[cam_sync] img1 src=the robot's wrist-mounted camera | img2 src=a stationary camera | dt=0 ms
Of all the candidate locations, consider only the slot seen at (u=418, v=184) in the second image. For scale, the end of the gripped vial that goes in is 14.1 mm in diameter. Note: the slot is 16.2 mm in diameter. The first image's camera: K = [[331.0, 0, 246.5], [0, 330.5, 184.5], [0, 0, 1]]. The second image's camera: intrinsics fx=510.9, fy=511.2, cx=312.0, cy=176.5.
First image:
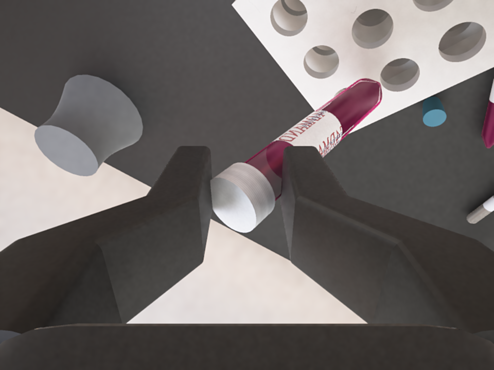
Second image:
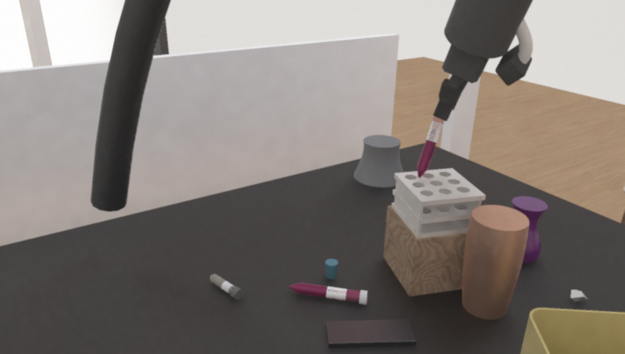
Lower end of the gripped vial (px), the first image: (376, 85)
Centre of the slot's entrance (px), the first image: (399, 75)
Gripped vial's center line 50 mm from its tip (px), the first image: (322, 129)
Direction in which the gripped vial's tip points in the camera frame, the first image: [0.62, -0.50, 0.61]
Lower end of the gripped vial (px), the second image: (419, 177)
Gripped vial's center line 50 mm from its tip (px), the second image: (431, 141)
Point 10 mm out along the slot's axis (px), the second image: (419, 177)
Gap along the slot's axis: 5.7 mm
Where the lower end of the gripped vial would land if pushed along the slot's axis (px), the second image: (418, 181)
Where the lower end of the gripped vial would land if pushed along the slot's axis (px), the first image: (376, 79)

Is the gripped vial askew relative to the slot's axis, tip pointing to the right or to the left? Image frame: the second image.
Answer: Left

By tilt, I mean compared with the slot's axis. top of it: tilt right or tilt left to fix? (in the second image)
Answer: left

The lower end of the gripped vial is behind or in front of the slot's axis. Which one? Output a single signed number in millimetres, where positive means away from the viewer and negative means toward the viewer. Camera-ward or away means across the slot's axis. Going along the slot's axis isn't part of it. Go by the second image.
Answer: 9.4

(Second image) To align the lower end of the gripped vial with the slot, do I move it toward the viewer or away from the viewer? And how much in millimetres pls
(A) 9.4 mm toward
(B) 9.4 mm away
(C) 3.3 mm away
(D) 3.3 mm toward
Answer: A

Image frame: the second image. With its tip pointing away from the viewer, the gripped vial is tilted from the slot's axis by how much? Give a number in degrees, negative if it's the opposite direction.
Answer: -22
